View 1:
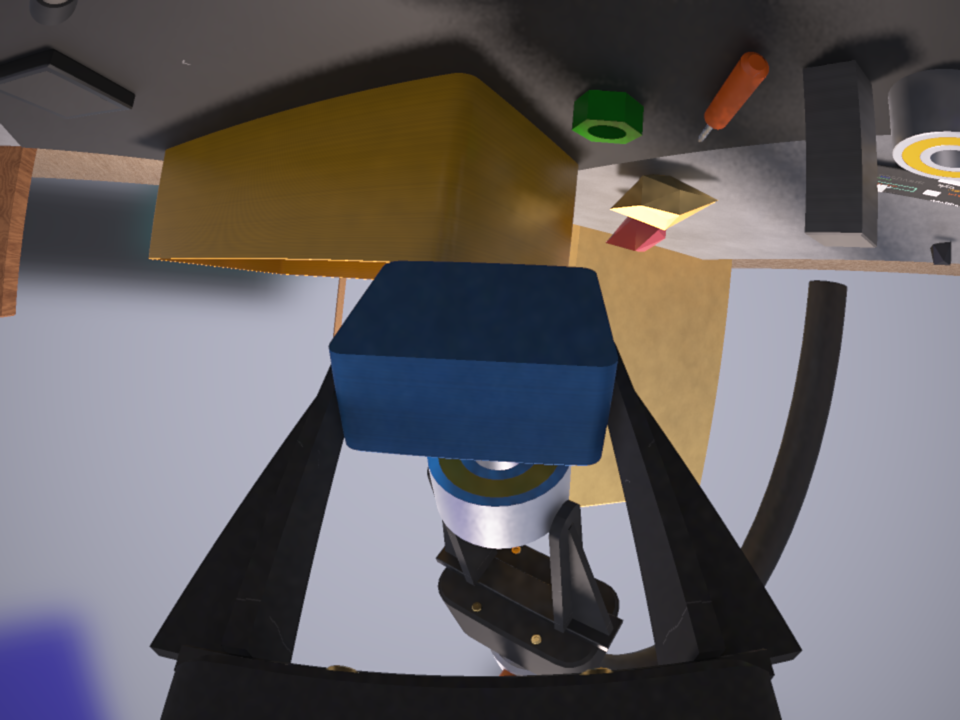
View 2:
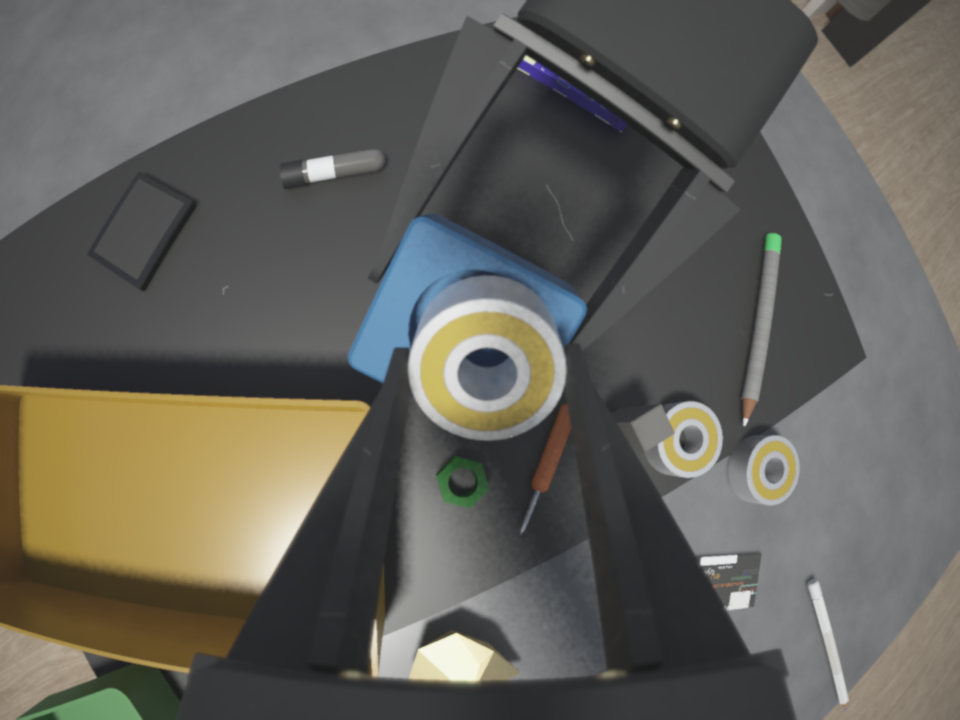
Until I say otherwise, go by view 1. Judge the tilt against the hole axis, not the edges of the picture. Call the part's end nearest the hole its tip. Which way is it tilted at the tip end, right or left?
left

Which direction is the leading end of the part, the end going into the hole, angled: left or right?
left

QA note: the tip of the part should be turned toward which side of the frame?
Right

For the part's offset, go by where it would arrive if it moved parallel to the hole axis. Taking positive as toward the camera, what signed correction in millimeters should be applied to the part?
-4 mm

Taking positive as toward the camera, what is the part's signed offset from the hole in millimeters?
+4 mm

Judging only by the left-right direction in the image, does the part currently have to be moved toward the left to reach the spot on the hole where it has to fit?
Yes

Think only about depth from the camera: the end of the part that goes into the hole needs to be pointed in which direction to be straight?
Away from the camera

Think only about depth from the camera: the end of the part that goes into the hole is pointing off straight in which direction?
Toward the camera
